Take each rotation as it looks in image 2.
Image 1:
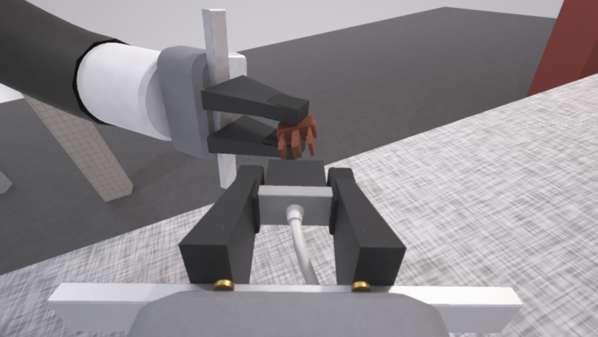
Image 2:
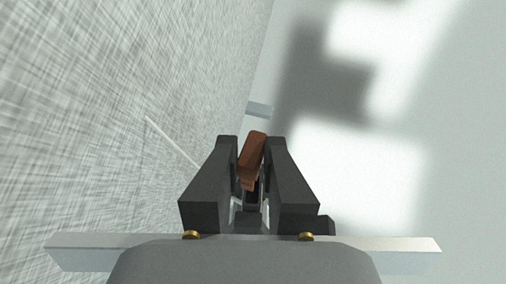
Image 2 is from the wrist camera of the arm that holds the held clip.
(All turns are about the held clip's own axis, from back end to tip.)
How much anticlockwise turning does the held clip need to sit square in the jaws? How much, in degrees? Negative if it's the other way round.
+17

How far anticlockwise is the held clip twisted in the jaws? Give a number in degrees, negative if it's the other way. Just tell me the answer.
-17
